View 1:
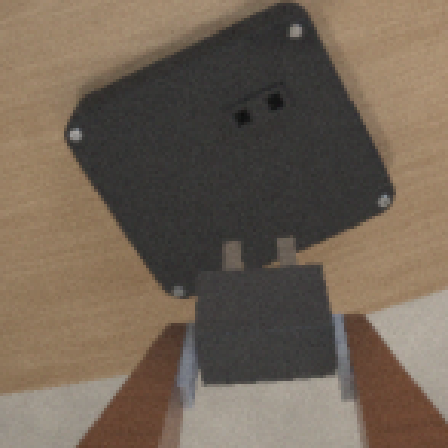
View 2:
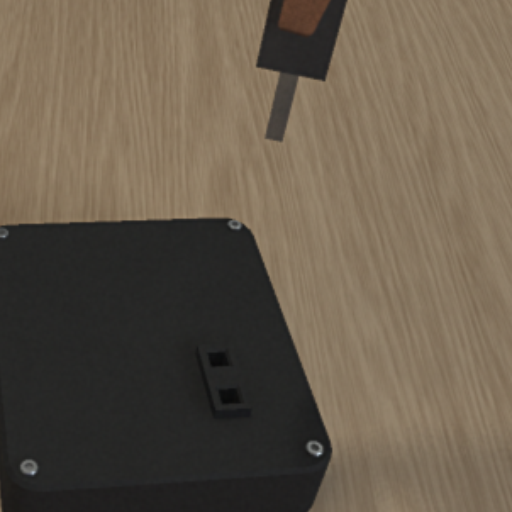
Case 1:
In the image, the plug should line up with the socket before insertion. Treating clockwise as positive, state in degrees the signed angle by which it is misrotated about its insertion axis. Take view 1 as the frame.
+22.6°

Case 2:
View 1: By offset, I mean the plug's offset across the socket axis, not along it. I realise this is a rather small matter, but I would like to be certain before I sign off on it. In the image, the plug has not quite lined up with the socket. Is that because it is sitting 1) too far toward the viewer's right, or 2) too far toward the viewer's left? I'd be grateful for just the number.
2

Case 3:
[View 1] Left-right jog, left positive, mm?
-2.5 mm

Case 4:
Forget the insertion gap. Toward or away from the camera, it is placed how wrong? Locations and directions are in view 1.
Too far away from the camera

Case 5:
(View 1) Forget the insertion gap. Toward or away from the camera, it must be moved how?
Toward the camera

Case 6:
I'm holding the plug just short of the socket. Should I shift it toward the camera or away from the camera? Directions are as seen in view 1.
I should shift it toward the camera.
